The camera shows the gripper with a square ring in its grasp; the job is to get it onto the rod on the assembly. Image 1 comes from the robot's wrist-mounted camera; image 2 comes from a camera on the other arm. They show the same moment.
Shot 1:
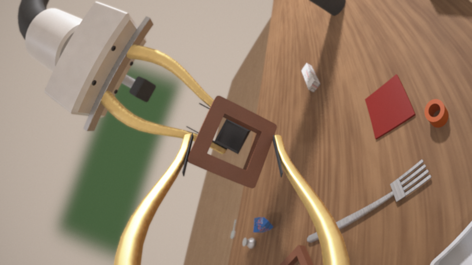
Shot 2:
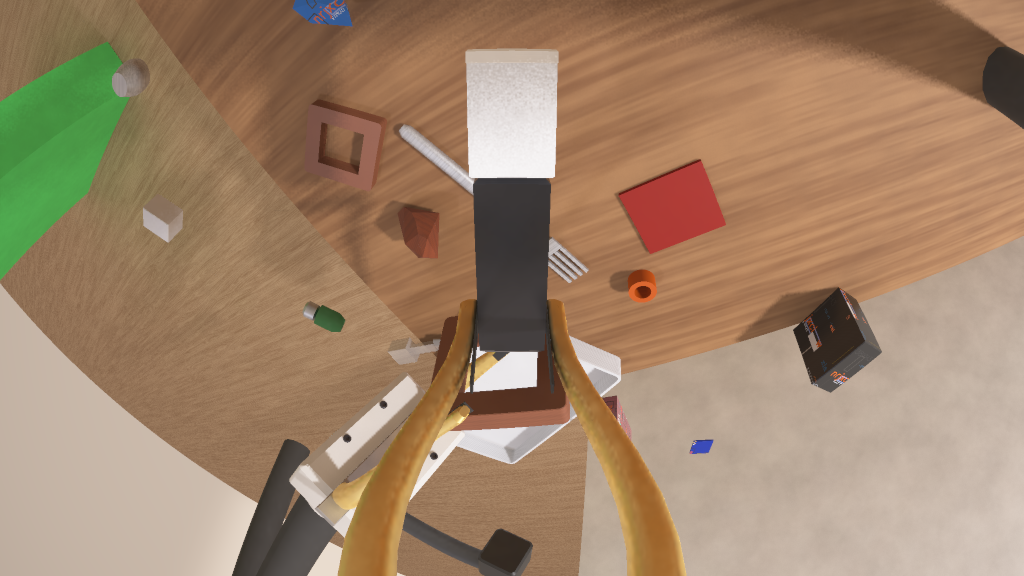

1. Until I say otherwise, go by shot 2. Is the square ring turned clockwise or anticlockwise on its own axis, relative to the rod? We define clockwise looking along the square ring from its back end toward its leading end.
Anticlockwise
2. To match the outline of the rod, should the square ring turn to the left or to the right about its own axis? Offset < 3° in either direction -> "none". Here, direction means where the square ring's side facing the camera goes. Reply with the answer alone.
Right
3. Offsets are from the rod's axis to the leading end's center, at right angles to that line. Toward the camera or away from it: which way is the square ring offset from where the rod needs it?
Away
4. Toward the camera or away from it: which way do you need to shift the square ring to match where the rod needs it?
Toward
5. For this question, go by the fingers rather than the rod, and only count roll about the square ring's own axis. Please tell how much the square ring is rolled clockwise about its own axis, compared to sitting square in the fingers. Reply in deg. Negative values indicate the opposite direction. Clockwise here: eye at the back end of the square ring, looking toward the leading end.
22
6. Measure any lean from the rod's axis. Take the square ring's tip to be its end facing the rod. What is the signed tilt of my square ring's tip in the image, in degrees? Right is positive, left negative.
-13°
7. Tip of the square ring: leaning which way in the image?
Left
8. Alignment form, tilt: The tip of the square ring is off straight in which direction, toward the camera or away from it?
The tip is off straight by 13° toward the camera.
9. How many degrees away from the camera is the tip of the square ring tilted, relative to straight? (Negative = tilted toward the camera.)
-13°
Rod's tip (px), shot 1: (232, 135)
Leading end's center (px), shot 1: (231, 143)
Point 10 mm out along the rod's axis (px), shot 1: (232, 135)
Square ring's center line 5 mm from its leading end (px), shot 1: (233, 142)
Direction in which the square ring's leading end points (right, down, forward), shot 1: [-0.30, 0.14, 0.94]
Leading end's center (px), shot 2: (497, 357)
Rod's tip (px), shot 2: (511, 337)
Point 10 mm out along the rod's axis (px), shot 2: (511, 358)
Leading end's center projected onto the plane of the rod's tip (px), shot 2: (497, 333)
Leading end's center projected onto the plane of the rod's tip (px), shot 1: (232, 143)
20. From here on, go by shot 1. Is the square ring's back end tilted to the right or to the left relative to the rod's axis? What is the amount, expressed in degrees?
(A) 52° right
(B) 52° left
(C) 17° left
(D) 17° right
D
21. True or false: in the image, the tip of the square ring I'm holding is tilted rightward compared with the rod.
False
